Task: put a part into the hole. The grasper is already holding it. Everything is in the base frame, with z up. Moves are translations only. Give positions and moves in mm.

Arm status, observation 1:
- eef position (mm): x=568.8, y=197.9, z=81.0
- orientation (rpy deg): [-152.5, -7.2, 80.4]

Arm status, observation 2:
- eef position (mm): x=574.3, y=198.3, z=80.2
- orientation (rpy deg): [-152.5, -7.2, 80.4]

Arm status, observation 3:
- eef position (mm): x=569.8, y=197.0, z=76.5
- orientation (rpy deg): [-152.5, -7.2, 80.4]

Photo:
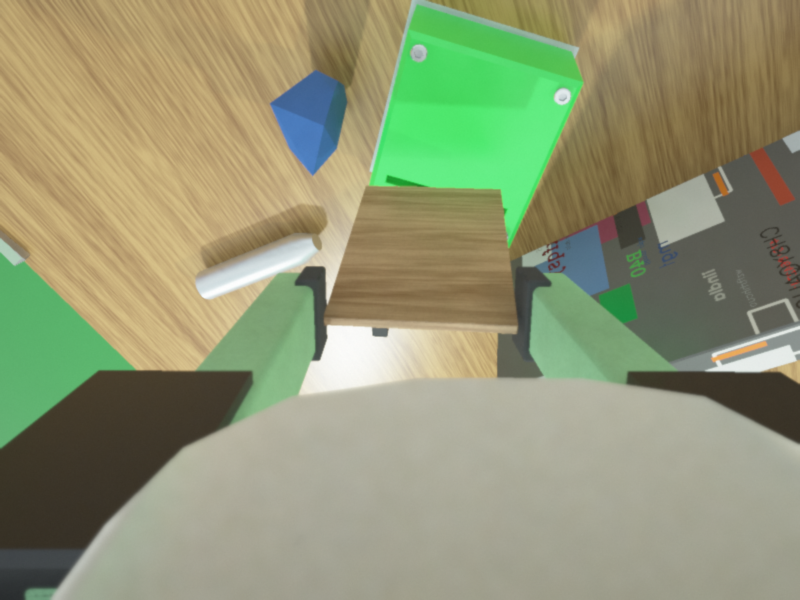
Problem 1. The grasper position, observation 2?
x=574.3, y=198.3, z=80.2

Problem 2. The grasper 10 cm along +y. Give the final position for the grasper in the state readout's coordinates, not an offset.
x=569.8, y=297.0, z=76.5
